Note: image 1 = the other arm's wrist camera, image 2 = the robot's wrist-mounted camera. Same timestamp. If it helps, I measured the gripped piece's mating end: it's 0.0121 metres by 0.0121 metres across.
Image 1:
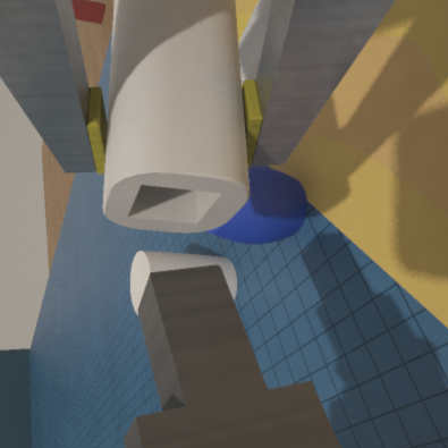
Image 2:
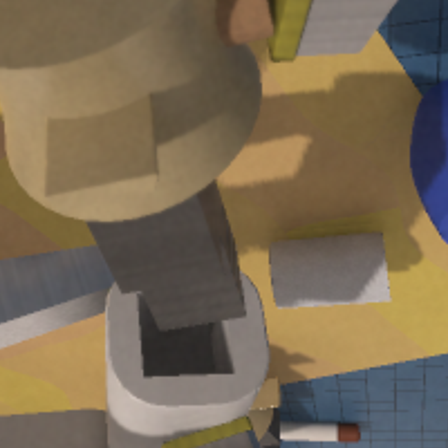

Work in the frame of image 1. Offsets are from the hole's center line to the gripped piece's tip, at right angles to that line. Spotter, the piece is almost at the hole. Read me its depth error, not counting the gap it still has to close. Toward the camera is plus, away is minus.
-1.5 mm
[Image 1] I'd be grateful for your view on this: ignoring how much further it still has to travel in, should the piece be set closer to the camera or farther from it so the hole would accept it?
closer
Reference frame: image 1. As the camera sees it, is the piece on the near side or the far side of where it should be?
the far side
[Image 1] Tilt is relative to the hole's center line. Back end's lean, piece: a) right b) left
a
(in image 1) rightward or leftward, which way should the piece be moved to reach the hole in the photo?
leftward
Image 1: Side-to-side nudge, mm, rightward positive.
-0.7 mm
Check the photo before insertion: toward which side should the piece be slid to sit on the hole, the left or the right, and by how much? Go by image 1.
The left, 0.7 mm
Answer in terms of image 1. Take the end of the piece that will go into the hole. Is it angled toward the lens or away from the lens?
Away from the lens
